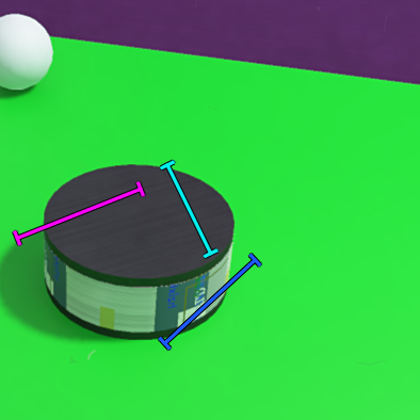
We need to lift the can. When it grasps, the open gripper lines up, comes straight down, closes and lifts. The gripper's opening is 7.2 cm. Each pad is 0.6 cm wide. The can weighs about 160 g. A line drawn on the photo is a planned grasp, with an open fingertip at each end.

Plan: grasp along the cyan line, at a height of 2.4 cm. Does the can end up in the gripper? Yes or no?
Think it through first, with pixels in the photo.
Open fingertips: (167, 165) and (210, 253)
Way in: a finger hits the can at (207, 236).
Answer: No
